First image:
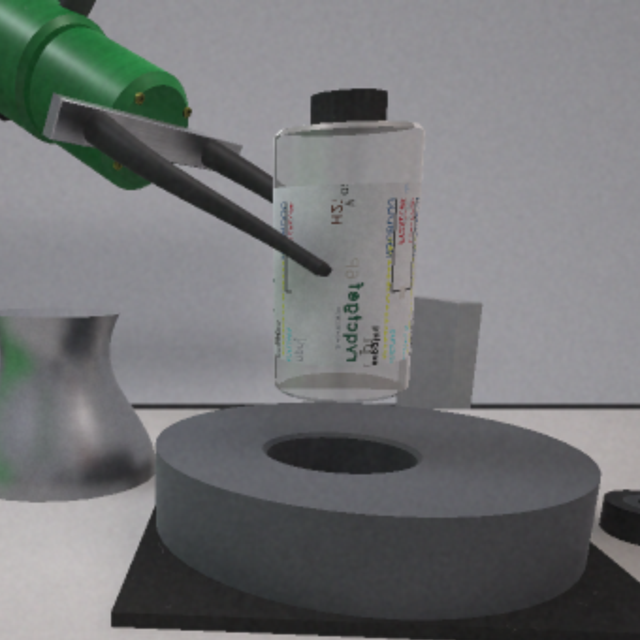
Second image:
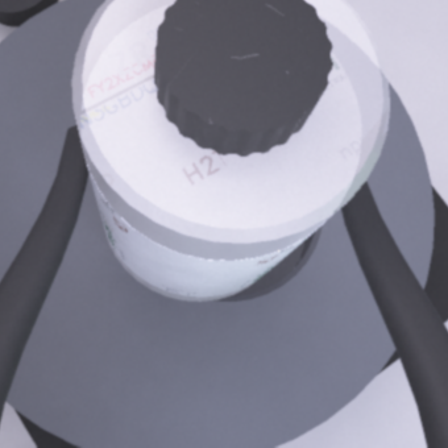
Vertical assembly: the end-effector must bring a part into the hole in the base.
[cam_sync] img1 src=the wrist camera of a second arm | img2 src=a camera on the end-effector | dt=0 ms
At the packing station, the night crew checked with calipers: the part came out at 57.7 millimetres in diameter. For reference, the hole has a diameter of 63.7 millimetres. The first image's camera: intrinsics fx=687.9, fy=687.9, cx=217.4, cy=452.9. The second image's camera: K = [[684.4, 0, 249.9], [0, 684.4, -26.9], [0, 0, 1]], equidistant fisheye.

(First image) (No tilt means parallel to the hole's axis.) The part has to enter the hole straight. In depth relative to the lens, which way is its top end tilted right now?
Toward the lens
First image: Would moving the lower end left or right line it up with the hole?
Right
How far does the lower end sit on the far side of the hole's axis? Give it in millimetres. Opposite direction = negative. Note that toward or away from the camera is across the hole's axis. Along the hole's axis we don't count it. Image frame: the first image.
13
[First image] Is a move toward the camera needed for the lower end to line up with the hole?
Yes
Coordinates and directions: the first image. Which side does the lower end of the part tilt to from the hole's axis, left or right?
Right
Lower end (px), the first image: [340, 386]
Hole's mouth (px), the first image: [341, 450]
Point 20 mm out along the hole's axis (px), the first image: [344, 404]
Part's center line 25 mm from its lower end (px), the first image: [341, 329]
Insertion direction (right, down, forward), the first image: [-0.02, 0.96, 0.27]
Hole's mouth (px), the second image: [227, 207]
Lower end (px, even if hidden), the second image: [195, 211]
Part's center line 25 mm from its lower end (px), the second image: [201, 191]
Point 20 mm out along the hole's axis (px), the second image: [229, 193]
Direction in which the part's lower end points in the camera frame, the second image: [-0.14, 0.54, 0.83]
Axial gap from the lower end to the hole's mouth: 26 mm
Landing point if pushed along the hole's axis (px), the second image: [197, 227]
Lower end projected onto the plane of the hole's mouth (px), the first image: [336, 443]
